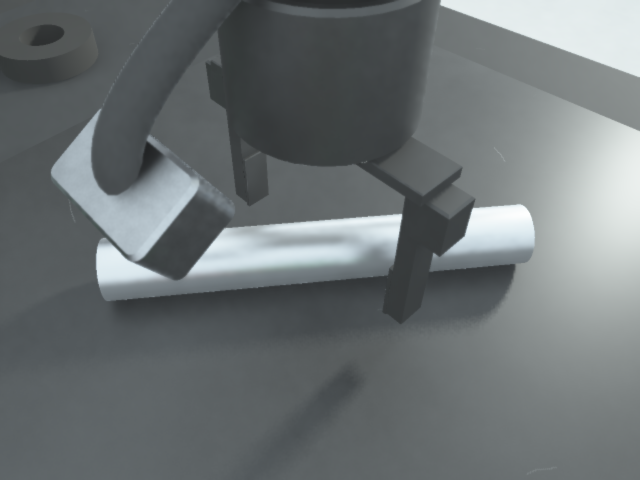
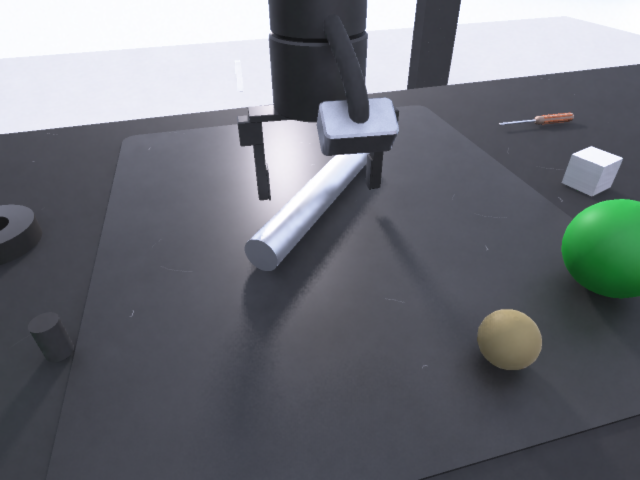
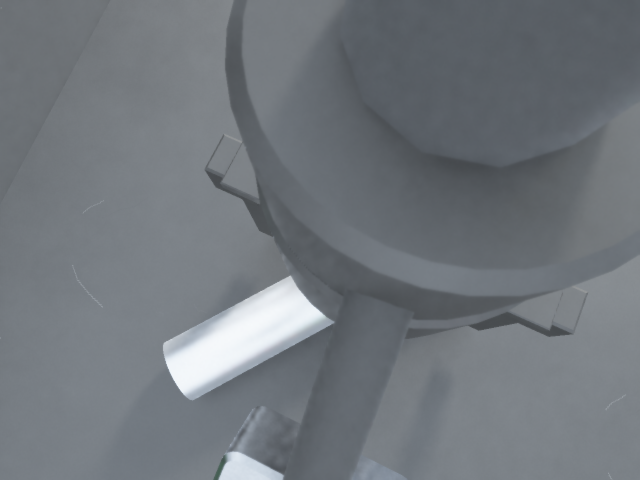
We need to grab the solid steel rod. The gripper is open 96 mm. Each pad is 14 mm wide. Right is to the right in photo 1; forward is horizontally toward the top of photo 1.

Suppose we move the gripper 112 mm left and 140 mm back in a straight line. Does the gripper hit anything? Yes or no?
Yes
